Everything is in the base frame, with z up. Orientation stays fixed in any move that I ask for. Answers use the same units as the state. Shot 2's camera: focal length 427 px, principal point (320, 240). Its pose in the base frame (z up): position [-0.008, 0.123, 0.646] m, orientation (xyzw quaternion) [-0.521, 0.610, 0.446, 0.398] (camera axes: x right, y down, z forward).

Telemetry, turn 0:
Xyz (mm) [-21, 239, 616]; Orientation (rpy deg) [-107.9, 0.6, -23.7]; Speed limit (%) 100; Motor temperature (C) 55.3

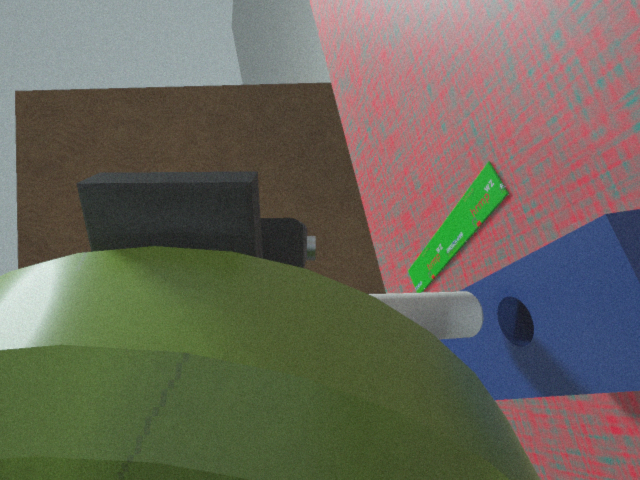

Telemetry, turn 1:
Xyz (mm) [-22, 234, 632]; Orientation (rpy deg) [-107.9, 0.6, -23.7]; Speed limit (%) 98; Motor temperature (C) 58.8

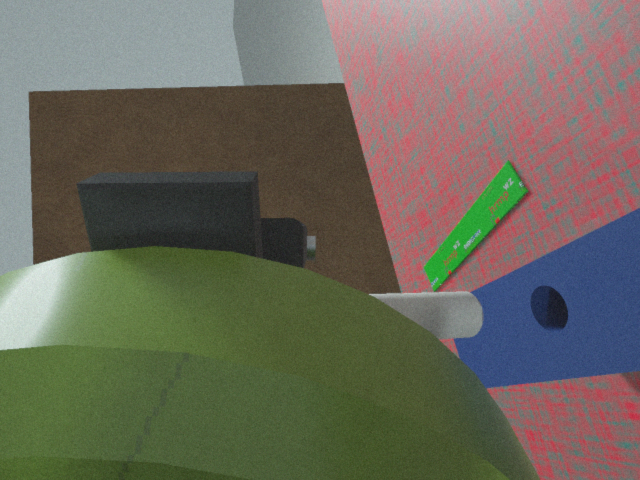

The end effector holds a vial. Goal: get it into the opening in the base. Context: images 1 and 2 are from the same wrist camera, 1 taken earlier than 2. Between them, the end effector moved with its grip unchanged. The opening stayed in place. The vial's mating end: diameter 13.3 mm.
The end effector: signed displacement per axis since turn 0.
[-1, -5, 16]
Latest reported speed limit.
98%
